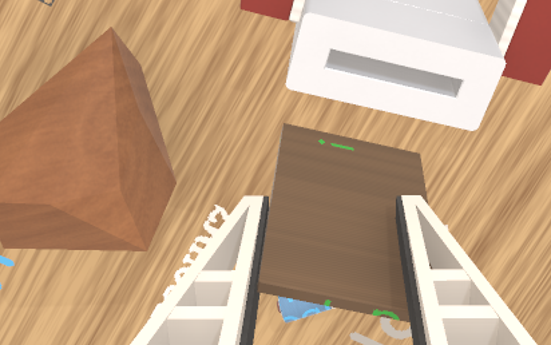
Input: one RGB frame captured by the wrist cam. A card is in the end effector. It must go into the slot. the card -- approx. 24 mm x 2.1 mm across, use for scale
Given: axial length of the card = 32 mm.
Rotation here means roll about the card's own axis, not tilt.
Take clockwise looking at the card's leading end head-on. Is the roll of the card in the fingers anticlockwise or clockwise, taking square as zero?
Anticlockwise
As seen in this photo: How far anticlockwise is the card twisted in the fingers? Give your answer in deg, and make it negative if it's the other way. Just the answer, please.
-15
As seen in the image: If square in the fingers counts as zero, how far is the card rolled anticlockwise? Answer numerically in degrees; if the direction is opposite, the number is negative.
-15
